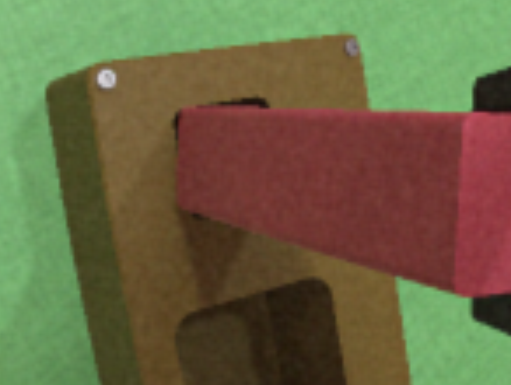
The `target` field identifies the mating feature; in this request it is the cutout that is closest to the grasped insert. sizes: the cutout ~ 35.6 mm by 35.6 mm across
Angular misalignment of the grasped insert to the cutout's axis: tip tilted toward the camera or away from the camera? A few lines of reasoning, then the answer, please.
If it were straight, the grasped insert would be seen about 27° from end-on
It's seen about 24° from end-on
Its rear end leans 27 - 24 = 3° toward the camera, so its tip points away from the camera
Final answer: Away
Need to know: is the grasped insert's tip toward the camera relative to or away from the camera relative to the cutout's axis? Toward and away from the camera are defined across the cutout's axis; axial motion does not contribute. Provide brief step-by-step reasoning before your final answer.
Tip at [224, 158], cutout at [229, 156]
Gap along the axis ≈ 3.8 mm
Pushed straight in, it lands at [219, 158]
Its miss has a component of 10.7 px toward the camera
Scale that way ≈ 2.77 px/mm
Offset = 10.7 / 2.77 = 3.9 mm
Final answer: Toward
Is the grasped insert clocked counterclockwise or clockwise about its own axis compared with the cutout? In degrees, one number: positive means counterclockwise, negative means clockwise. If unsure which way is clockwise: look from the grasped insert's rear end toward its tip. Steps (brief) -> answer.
Across its tip, its midline runs from [222, 208] to [227, 108]
Matched to the cutout, that would run from [231, 207] to [218, 108]
So it's rolled about 11° clockwise
Final answer: -11
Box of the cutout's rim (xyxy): [170, 94, 285, 222]
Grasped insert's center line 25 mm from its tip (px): [259, 164]
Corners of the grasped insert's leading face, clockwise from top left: [180, 105], [271, 110], [267, 208], [175, 208]
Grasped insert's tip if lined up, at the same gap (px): [235, 156]
